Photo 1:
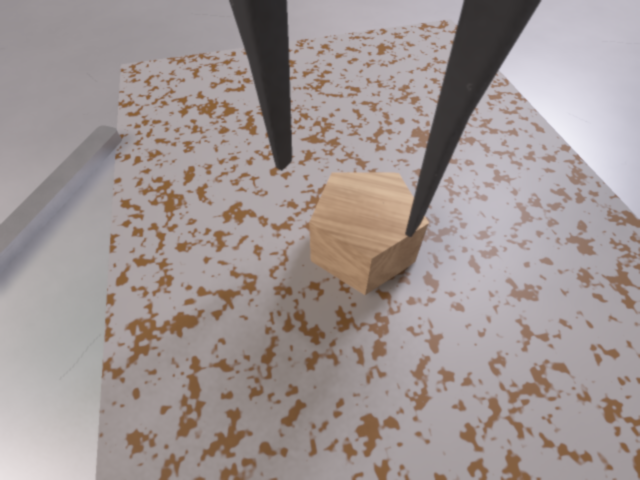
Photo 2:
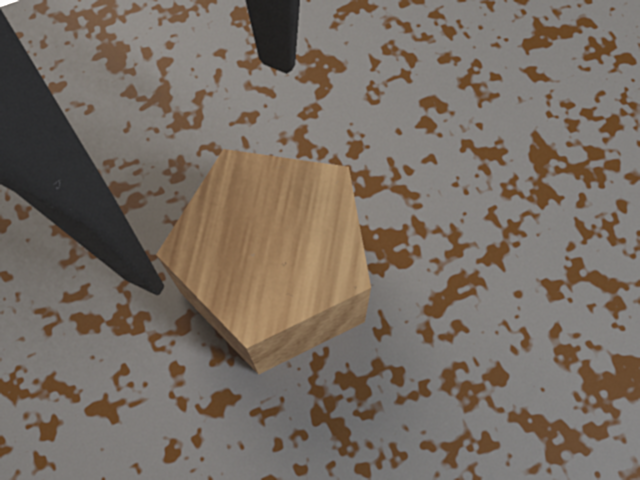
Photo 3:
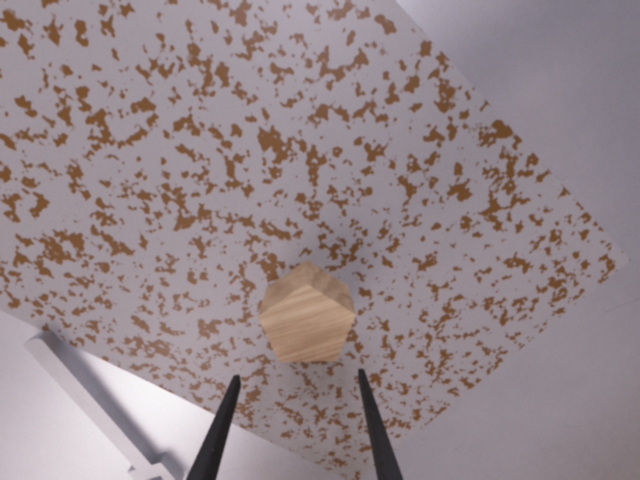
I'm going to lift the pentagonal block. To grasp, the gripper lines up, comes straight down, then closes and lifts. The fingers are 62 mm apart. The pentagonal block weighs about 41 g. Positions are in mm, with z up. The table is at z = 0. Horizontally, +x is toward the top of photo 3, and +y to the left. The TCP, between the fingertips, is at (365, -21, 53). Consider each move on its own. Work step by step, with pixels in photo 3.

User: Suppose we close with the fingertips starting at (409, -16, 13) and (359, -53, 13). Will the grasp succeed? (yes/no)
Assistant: Open fingertips: (291, 269) and (347, 335)
Their height above the table: 13 mm
Way in: clear.
The fingers overlap it by 21 mm from their tips.
Width at the pads: 49 mm
Once gripped, the pads press on it about 20° from head-on.
Weight: about 41 g
Center of mass: (307, 312), 9 mm horizontally from the middle of where it's gripped
The pads can hold that.
Answer: yes

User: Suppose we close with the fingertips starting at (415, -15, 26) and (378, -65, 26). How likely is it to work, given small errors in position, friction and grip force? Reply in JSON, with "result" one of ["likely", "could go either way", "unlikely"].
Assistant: Open fingertips: (287, 270) and (371, 323)
Their height above the table: 26 mm
Way in: clear.
The fingers overlap it by 8 mm from their tips.
Width at the pads: 38 mm
Once gripped, the pads press on it about 20° from head-on.
Weight: about 41 g
Center of mass: (307, 312), 21 mm horizontally from the middle of where it's gripped
The pads can hold that.
Answer: {"result": "likely"}
